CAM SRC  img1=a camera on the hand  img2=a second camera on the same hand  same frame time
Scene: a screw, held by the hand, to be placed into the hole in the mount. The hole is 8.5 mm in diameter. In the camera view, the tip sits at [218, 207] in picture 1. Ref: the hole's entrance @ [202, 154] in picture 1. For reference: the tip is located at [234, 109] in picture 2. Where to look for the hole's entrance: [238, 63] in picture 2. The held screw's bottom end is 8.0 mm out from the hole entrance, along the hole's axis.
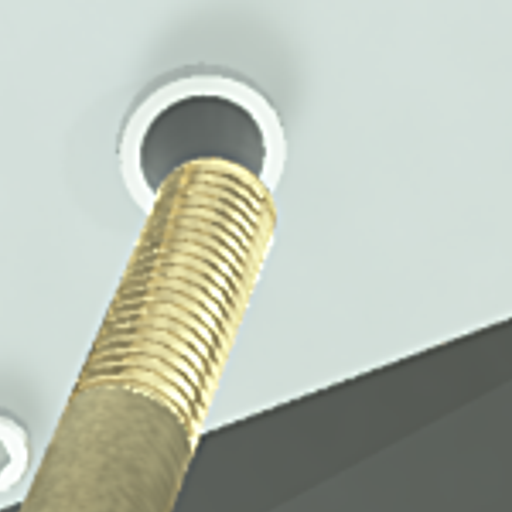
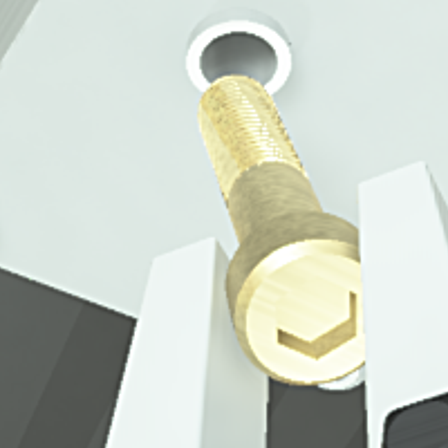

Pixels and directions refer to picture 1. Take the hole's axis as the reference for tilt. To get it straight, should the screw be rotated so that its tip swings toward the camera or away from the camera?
Away from the camera
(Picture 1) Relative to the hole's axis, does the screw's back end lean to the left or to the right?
Left
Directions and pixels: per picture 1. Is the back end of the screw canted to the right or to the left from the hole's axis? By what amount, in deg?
20° left
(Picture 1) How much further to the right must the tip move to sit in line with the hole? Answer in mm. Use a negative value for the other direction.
-0.2
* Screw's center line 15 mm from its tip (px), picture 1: [162, 345]
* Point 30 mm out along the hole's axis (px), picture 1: [248, 350]
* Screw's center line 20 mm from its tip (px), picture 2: [263, 183]
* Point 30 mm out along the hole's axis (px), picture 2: [244, 263]
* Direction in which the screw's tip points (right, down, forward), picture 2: [-0.18, -0.38, 0.91]
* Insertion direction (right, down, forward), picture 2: [-0.05, -0.68, 0.74]
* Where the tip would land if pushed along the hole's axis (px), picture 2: [233, 61]
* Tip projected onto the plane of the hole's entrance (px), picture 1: [207, 161]
